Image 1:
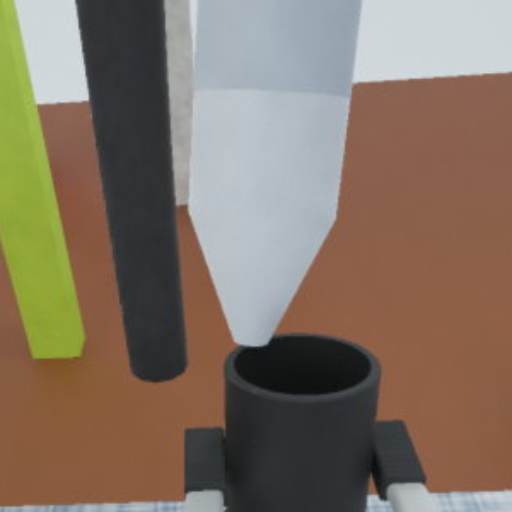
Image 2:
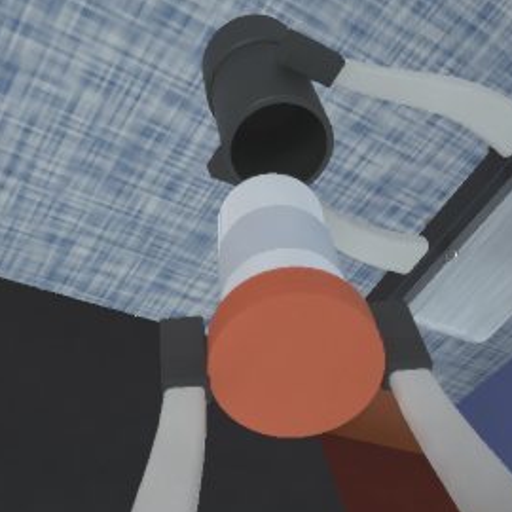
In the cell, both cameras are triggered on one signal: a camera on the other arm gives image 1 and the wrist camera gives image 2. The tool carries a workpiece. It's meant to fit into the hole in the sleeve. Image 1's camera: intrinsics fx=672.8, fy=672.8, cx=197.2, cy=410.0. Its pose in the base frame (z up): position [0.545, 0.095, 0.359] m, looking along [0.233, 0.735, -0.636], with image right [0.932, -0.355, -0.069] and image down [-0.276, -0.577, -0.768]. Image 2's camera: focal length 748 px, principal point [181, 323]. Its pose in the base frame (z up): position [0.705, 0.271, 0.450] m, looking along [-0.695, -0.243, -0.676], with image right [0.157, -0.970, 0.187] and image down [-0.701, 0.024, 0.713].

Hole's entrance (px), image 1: [301, 363]
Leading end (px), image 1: [251, 341]
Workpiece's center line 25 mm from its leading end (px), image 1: [261, 208]
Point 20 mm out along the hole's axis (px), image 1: [305, 265]
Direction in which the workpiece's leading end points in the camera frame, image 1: [-0.05, 0.93, 0.37]
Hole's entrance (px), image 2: [278, 149]
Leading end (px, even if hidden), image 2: [263, 188]
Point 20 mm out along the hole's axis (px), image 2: [290, 184]
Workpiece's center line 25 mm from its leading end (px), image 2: [270, 225]
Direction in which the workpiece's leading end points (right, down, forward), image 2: [0.03, -0.53, 0.85]
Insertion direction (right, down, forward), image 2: [-0.05, -0.64, 0.76]
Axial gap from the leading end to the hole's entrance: 5 mm
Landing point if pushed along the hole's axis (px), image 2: [261, 178]
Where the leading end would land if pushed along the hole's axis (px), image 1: [250, 366]
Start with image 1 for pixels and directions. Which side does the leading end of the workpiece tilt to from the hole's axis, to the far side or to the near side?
Near side
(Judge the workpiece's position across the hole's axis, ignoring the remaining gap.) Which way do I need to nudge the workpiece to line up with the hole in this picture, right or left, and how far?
Right, 10 mm
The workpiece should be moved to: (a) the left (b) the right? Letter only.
b
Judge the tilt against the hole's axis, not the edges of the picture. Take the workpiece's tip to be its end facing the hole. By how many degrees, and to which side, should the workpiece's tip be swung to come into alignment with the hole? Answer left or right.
4 degrees, right
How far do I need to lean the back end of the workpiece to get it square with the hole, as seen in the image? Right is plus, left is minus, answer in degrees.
-4°
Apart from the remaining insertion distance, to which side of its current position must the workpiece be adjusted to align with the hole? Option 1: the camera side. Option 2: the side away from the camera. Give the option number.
2
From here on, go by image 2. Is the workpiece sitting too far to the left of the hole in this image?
Yes
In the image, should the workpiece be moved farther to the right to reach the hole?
Yes
